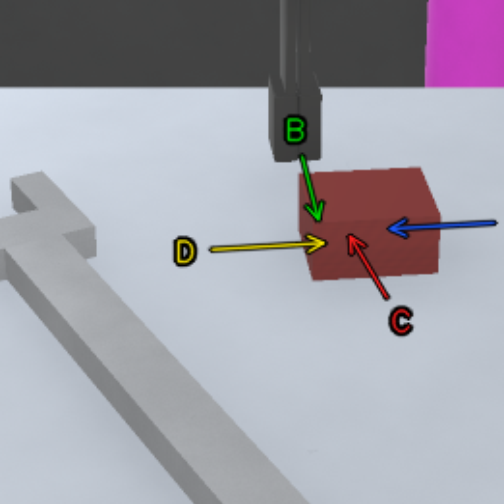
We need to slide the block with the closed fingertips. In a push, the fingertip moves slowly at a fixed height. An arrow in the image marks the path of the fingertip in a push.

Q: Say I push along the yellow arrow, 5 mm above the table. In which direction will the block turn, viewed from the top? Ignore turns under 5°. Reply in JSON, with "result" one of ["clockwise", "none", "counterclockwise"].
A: {"result": "none"}
